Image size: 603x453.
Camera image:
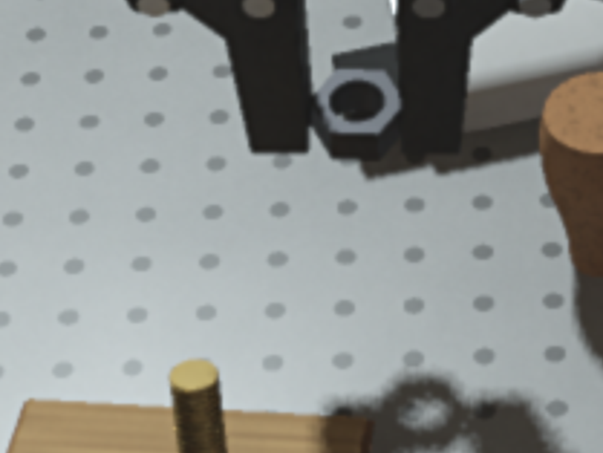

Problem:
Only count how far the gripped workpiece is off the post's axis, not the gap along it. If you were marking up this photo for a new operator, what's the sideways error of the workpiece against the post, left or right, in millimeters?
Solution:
Right, 28.4 mm

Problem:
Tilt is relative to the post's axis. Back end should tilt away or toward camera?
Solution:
away

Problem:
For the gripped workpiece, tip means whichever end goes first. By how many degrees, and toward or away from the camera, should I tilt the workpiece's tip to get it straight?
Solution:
14 degrees, toward the camera.

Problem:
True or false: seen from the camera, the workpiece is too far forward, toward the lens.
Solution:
False

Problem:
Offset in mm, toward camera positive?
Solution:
-31.4 mm
